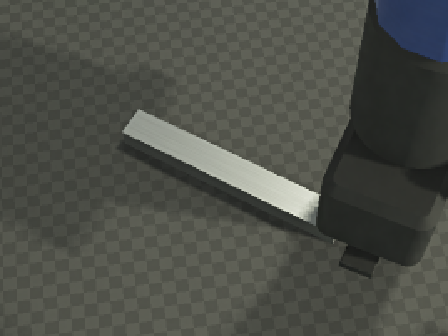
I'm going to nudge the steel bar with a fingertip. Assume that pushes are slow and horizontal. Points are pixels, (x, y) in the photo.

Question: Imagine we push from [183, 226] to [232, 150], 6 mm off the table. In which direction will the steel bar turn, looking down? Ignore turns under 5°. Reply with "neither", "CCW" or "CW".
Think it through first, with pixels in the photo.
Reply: In the photo, it goes mostly up.
The center of mass is at [233, 174].
The push's line passes left of the center of mass.
Pushing up, left of the center of mass, turns it clockwise.
Answer: CW
